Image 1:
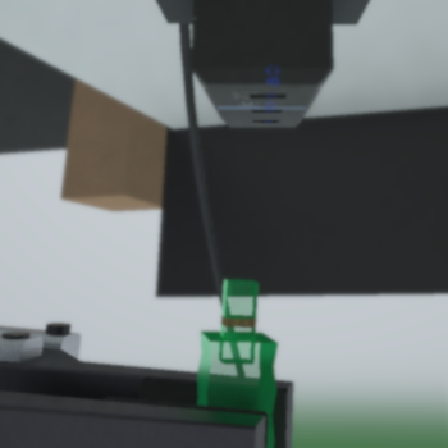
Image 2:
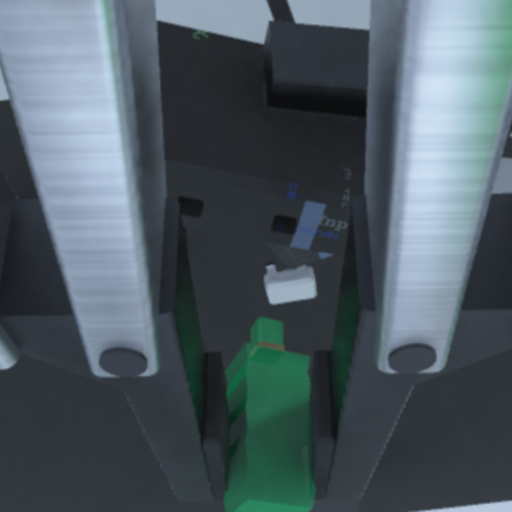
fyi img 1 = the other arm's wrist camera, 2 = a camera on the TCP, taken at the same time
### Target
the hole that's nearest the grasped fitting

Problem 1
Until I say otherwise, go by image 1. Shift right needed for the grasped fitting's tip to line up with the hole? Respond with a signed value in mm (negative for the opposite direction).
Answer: +3.5

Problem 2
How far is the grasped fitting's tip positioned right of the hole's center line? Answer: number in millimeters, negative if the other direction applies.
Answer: -3.5

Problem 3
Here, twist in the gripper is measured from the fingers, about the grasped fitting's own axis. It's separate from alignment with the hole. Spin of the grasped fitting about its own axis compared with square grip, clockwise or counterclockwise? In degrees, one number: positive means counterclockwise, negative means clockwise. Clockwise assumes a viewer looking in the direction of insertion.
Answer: -23

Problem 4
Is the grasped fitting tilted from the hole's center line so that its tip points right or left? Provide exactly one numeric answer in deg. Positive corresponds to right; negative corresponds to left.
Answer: +3

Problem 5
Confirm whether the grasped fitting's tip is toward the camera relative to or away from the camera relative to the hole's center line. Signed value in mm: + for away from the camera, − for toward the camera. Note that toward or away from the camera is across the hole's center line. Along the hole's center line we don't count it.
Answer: +2.5

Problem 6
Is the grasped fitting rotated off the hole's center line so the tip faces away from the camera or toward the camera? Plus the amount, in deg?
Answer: 4 degrees away

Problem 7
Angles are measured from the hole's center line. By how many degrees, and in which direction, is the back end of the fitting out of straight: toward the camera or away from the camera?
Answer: 4°, toward the camera

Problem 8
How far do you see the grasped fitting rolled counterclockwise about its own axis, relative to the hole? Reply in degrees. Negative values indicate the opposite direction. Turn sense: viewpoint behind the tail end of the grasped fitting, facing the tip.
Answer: -12
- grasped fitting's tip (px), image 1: [240, 280]
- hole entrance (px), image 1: [266, 110]
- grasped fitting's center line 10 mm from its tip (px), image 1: [236, 360]
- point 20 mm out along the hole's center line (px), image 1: [266, 254]
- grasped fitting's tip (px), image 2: [266, 326]
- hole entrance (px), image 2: [285, 224]
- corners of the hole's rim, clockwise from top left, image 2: [274, 213], [300, 218], [294, 235], [269, 231]
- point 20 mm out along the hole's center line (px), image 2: [278, 320]
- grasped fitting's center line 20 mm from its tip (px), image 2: [268, 437]
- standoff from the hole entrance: 23.7 mm
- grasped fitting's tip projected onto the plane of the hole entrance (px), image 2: [275, 209]
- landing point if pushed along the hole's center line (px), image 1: [243, 112]
